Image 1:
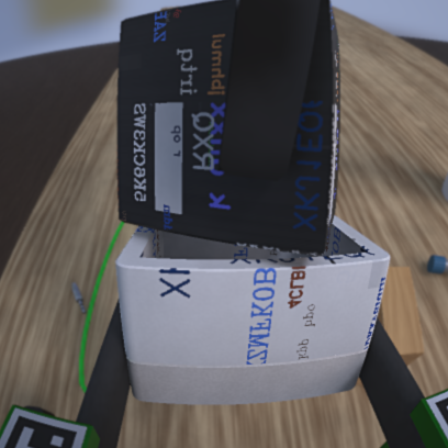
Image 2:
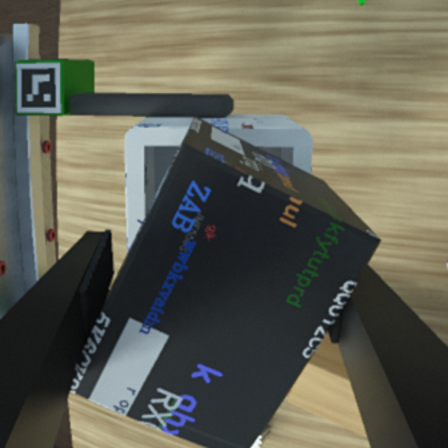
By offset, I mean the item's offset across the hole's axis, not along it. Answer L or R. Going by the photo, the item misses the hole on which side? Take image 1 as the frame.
L

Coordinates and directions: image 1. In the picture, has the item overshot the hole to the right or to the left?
It has overshot to the left.

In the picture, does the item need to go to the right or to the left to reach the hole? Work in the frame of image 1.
It needs to go to the right.

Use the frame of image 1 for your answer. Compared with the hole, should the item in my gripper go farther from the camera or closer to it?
It should go farther from the camera.

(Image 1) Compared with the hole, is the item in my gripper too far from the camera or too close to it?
It's too close to the camera.

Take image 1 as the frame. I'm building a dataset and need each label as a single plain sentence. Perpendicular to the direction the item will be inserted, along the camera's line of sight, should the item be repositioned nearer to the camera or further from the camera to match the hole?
It should be repositioned further from the camera.
